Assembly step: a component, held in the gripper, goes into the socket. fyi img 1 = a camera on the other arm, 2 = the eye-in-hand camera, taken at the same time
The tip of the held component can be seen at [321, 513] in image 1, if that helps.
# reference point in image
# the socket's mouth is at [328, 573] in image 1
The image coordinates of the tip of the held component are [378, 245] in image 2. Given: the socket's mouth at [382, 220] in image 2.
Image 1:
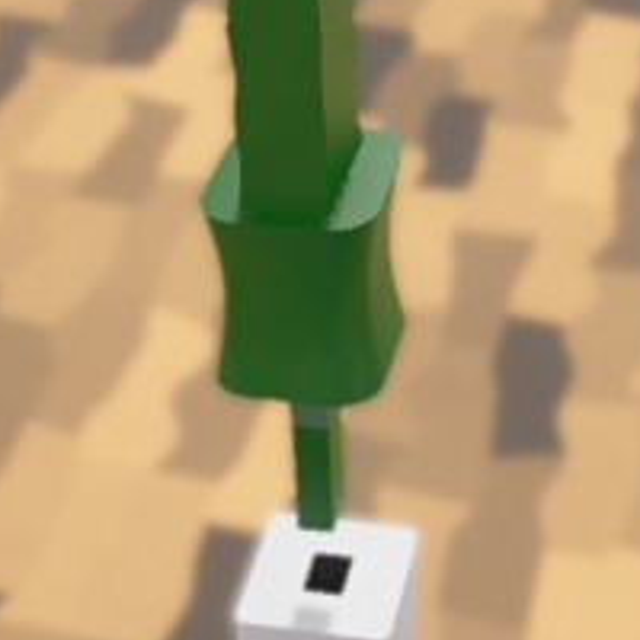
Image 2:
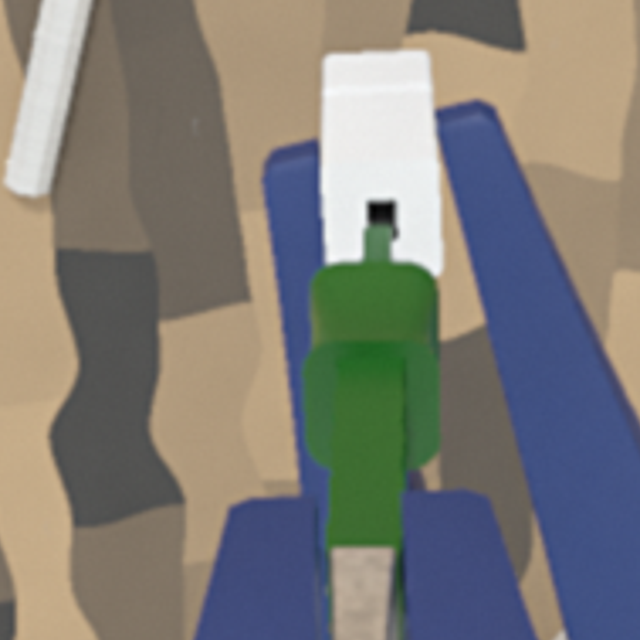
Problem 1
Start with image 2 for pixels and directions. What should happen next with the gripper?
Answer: It's lined up and straight, so guide it straight in.
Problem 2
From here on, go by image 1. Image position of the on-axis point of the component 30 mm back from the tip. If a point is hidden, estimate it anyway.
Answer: [297, 83]
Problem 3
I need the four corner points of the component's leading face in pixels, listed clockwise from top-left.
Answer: [310, 493], [347, 497], [334, 535], [295, 530]
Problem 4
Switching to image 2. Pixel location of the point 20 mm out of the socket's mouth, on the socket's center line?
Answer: [386, 341]
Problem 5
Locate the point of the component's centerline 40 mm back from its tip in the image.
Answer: [367, 533]
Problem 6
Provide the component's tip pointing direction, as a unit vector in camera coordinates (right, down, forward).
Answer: [0.01, -0.50, 0.86]
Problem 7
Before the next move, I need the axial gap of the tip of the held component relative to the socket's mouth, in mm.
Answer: 4.8 mm
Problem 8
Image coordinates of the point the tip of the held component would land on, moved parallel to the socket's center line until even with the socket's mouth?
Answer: [377, 218]
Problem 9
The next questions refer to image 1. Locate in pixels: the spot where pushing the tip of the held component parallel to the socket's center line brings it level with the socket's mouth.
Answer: [322, 571]
